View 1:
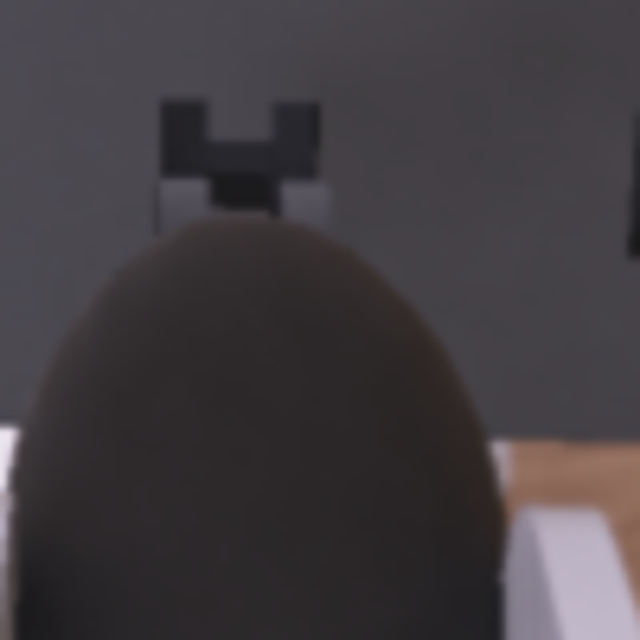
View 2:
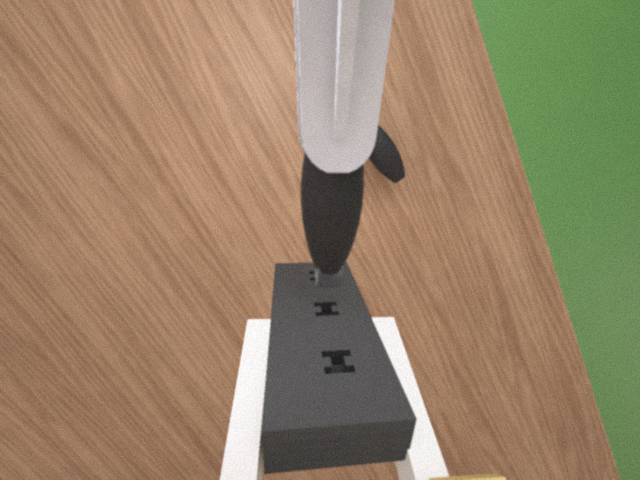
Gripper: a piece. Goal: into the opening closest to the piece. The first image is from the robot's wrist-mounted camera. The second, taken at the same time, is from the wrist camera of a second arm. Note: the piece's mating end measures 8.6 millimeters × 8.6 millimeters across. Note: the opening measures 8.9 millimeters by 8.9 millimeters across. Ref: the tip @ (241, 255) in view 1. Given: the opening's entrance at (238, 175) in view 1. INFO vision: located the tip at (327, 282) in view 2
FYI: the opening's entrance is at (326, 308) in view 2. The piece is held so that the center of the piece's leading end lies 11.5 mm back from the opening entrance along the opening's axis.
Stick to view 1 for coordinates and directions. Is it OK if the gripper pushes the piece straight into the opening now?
Yes. It's lined up and straight, so slide it straight in.
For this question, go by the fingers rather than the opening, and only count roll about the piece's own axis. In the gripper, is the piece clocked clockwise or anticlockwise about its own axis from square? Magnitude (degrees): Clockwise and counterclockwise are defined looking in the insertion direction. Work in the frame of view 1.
0°
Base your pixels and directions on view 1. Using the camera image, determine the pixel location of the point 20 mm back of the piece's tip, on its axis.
(248, 422)
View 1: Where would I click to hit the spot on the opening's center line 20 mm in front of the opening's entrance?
(244, 320)
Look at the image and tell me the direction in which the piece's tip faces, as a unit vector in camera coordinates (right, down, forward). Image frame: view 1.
[0.01, -0.26, 0.96]
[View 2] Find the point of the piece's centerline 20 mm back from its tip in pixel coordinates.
(329, 230)
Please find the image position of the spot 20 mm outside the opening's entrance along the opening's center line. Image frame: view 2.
(328, 261)
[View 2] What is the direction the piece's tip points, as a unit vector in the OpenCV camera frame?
[-0.03, 0.92, 0.38]
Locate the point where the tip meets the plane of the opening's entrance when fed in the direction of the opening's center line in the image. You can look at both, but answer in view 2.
(326, 308)
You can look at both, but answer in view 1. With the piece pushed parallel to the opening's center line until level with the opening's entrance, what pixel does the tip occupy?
(237, 175)
